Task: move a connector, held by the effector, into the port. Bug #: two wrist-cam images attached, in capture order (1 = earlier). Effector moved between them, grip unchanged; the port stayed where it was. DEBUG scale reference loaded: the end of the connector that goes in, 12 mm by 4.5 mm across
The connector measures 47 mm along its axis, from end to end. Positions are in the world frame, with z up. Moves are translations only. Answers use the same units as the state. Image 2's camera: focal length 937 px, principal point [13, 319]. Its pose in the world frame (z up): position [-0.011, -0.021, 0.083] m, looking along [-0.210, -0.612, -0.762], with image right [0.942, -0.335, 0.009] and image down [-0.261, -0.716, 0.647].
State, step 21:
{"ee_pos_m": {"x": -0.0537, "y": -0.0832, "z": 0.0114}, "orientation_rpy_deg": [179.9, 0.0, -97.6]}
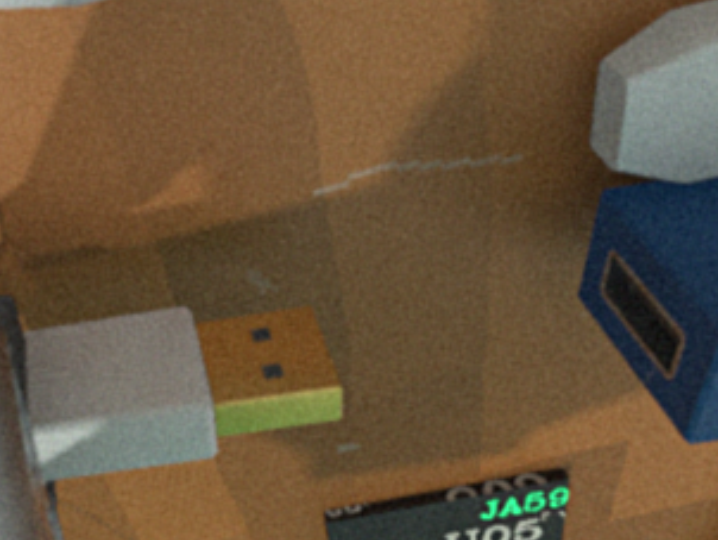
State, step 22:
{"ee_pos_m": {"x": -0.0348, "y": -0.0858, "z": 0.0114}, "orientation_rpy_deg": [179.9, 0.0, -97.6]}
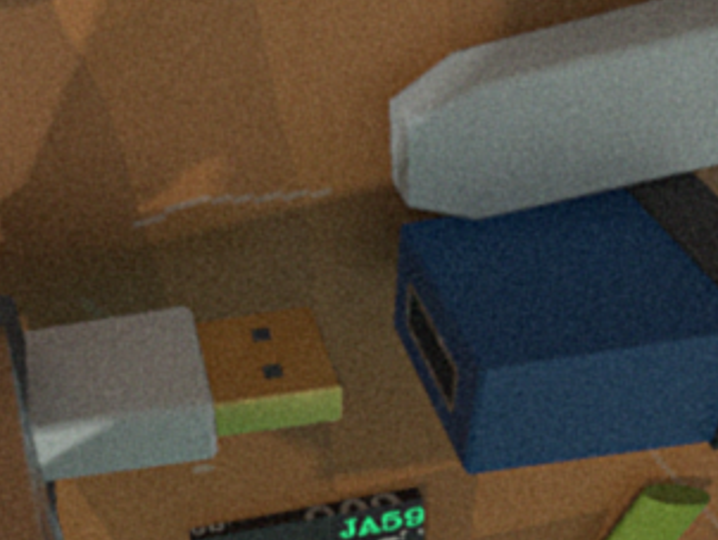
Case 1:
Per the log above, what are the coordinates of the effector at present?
{"x": -0.0348, "y": -0.0858, "z": 0.0114}
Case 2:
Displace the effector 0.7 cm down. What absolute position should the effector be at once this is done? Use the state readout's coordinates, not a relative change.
{"x": -0.0348, "y": -0.0858, "z": 0.0044}
